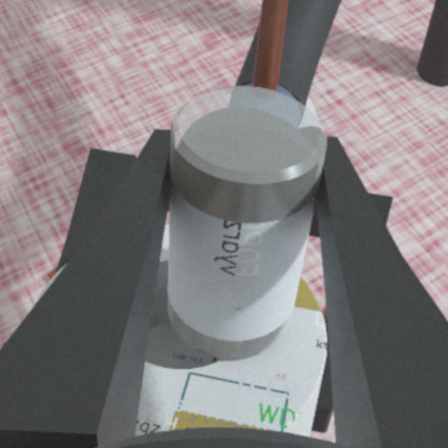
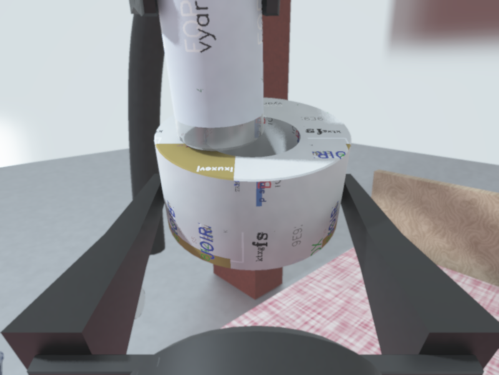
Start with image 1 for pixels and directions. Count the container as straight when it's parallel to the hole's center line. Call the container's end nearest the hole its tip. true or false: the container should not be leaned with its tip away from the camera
true
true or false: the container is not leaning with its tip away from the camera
false
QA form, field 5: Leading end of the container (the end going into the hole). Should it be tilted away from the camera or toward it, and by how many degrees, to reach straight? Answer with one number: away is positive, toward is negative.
-3°
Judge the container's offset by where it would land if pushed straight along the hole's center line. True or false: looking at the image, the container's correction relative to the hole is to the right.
False
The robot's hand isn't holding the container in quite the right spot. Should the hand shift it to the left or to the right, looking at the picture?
It should shift it to the left.
